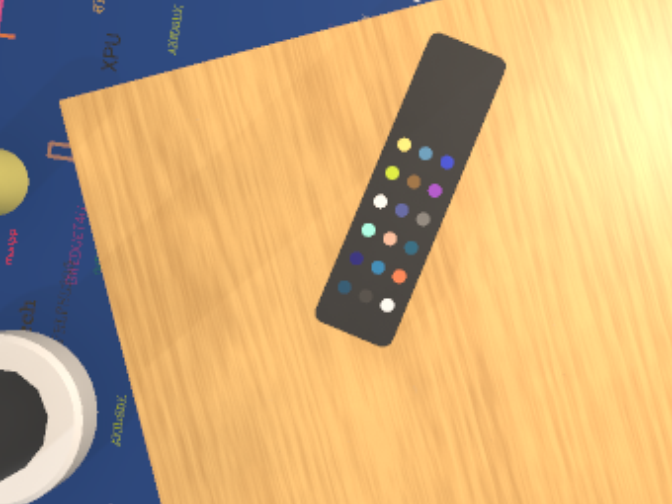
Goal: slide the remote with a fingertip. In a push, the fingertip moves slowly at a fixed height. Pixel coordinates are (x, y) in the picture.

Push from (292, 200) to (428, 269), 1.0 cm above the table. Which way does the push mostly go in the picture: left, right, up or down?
right

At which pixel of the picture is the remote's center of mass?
(411, 189)

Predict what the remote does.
It slides, and turns counterclockwise by about 30° (seen from above).
